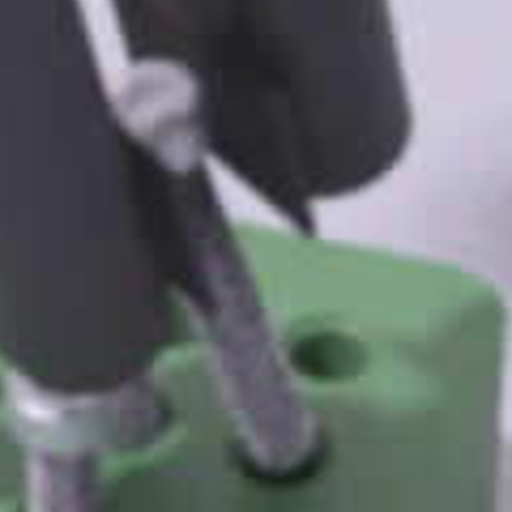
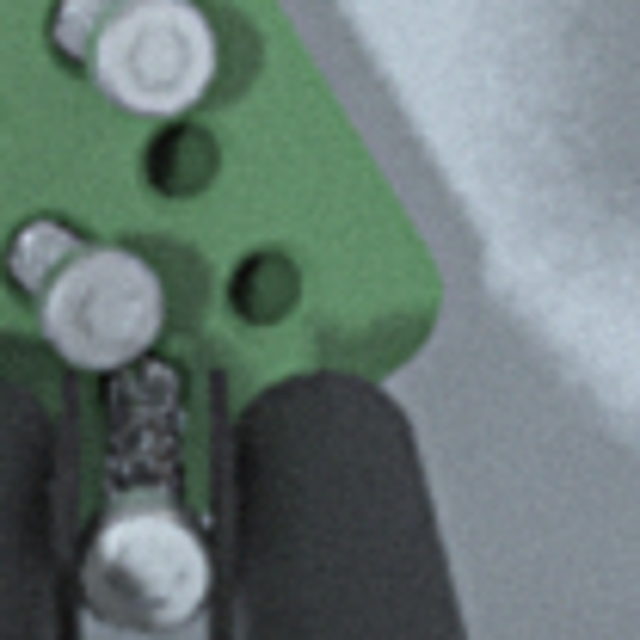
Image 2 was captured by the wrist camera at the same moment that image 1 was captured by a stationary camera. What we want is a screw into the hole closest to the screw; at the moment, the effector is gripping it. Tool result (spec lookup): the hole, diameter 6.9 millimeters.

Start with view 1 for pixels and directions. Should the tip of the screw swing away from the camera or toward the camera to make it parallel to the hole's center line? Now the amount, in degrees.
Toward, 10 degrees

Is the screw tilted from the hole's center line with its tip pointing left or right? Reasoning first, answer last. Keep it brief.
Tip at (280, 442)
30 mm back along its center line: (188, 216)
If it were straight, that would be at (284, 163)
The difference has a component of 94.9 px left
At about 12.74 px/mm, that's 94.9 / 12.74 = 7.4 mm
Its rear end leans asin(7.4 / 30) = 14° that way, so its tip points right
Answer: Right
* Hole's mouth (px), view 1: (280, 451)
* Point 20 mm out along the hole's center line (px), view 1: (282, 269)
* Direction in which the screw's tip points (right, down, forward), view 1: [0.35, 0.64, 0.69]
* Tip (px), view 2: (144, 393)
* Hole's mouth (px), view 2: (140, 389)
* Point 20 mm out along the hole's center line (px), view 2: (217, 464)
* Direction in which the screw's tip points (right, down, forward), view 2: [0.00, -0.24, 0.97]
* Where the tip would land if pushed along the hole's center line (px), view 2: (141, 389)
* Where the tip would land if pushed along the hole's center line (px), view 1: (280, 451)

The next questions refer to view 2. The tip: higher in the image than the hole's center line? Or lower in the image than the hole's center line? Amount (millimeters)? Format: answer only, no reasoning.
0.0 mm

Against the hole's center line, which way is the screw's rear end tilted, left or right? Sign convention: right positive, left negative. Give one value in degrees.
-17

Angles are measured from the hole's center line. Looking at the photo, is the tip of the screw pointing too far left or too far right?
It's pointing too far right.

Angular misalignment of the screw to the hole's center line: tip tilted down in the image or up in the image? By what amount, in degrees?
Down, 2 degrees

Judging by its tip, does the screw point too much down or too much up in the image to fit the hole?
down
